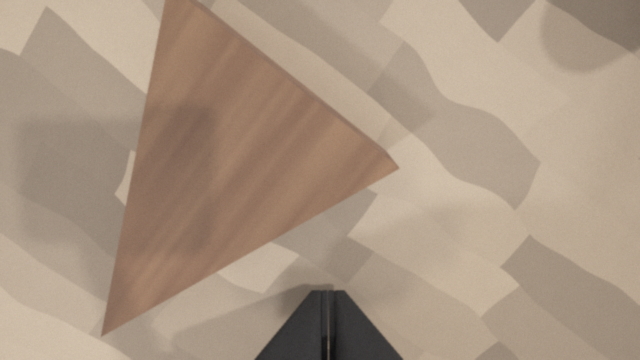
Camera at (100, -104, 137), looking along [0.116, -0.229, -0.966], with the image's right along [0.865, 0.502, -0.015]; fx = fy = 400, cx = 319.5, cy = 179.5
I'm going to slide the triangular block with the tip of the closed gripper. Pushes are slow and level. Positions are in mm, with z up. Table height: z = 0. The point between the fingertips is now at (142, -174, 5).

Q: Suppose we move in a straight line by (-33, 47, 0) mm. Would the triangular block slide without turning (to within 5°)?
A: No.
